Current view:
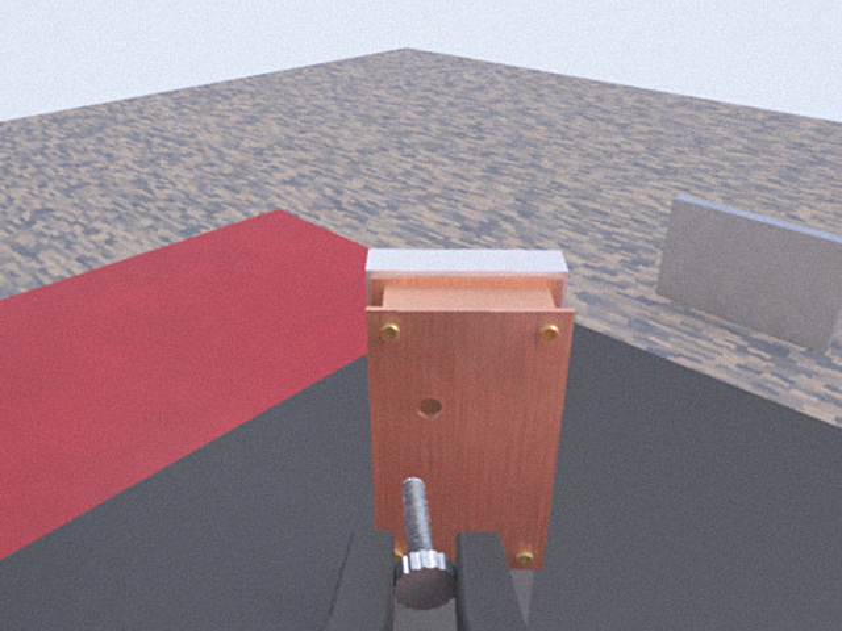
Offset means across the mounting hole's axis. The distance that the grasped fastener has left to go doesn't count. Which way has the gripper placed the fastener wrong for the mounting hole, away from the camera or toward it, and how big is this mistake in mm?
Toward the camera, 1 mm.

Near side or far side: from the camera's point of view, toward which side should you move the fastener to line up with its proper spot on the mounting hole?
Far side

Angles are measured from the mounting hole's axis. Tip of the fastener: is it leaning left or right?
Left.

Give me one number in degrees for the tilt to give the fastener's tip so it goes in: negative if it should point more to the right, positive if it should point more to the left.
-6°

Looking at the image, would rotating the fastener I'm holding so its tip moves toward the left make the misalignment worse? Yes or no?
Yes

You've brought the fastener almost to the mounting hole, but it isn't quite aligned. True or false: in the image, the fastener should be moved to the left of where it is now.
False

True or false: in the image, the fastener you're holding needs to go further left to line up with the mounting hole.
False
